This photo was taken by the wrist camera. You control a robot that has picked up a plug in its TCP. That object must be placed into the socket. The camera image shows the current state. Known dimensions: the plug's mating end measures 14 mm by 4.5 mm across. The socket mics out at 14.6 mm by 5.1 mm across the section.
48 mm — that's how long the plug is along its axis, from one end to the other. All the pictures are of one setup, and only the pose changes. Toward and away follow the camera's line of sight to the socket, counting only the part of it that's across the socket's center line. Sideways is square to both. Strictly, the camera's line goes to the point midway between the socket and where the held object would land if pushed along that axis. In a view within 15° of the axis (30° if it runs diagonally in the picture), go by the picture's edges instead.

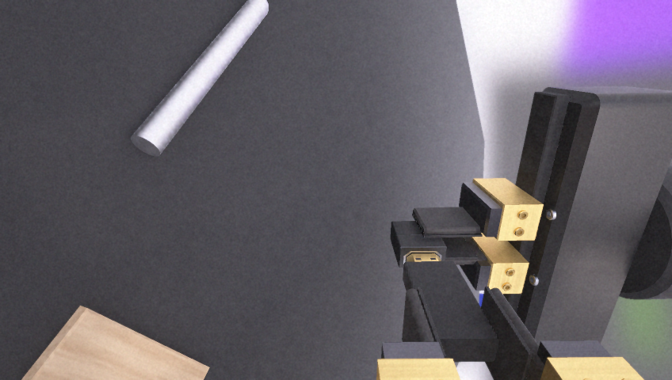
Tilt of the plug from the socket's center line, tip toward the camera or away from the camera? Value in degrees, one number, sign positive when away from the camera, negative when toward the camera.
0

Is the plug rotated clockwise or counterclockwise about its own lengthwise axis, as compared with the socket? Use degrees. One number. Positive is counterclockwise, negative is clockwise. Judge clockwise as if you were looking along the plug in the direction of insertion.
0
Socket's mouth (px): (422, 257)
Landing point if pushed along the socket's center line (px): (422, 257)

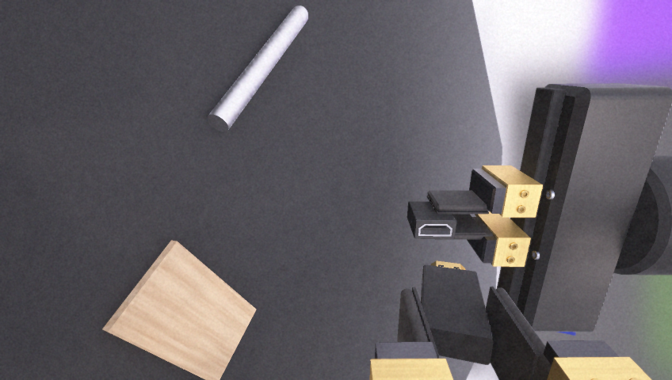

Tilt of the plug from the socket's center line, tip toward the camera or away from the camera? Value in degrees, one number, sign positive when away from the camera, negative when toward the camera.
+10

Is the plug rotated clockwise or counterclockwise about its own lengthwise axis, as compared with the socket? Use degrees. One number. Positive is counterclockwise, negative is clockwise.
0
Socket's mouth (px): (435, 230)
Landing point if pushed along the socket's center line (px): (434, 237)

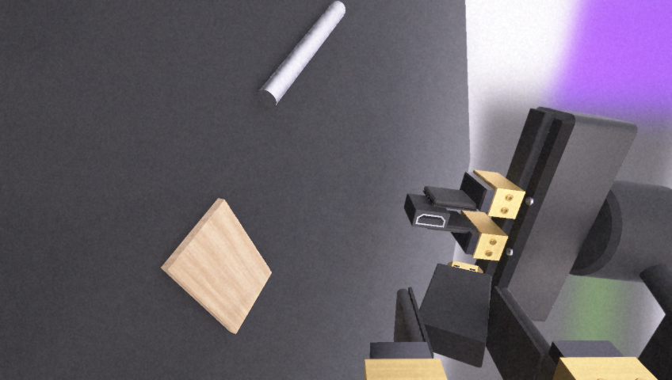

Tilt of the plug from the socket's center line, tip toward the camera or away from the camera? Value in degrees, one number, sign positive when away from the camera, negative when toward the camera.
+19

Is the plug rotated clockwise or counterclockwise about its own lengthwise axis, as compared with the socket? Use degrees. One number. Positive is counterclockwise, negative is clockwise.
+9
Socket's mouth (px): (431, 220)
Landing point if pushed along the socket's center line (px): (433, 216)

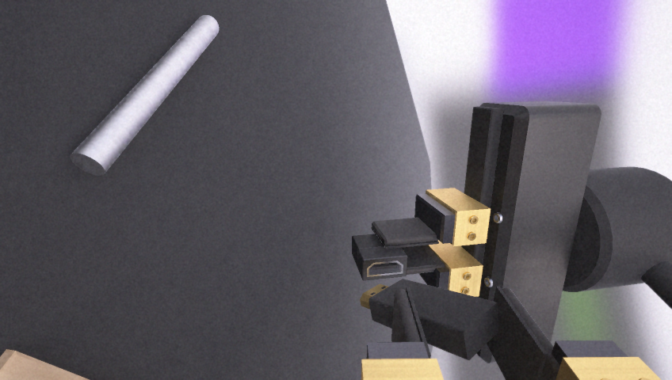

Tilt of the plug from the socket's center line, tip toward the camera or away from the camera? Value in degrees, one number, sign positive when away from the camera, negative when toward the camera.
+2

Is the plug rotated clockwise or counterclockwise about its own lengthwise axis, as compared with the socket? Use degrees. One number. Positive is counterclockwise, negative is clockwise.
+5
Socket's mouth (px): (385, 268)
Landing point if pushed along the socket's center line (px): (367, 282)

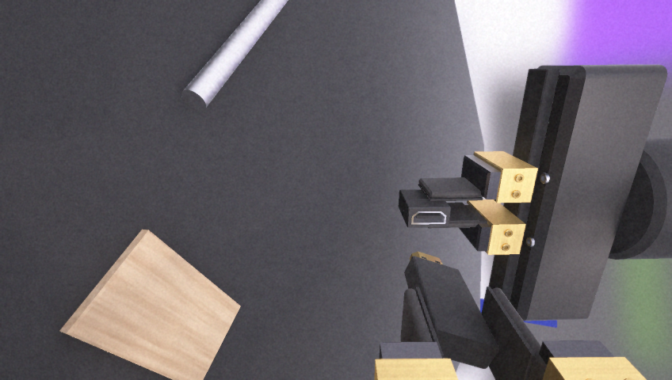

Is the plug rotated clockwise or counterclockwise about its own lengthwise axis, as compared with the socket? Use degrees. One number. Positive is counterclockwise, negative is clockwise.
-19
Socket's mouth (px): (429, 217)
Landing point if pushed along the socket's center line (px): (416, 236)

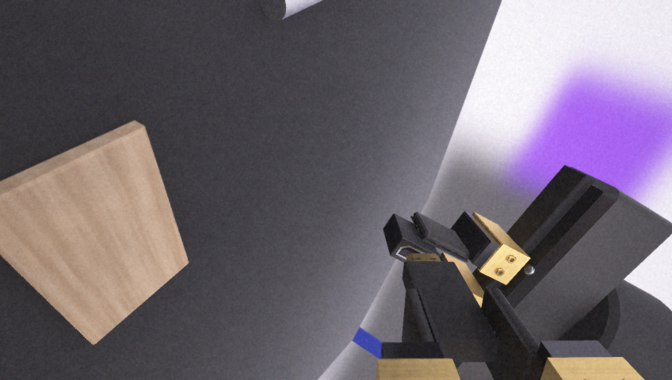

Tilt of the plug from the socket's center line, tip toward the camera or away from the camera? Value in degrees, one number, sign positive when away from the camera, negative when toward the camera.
0

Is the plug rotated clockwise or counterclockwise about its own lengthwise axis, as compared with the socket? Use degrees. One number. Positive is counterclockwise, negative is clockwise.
+28
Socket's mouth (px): (415, 256)
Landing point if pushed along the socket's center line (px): (420, 253)

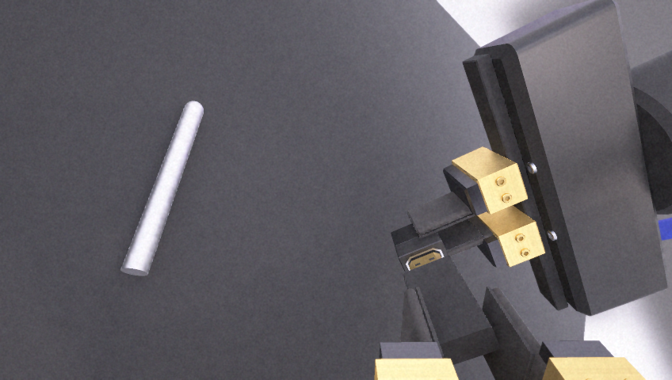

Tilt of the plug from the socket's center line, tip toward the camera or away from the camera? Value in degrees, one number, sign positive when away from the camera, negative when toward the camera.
0

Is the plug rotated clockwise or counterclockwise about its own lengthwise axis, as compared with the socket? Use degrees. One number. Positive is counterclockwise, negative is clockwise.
0
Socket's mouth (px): (424, 258)
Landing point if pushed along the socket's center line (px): (423, 258)
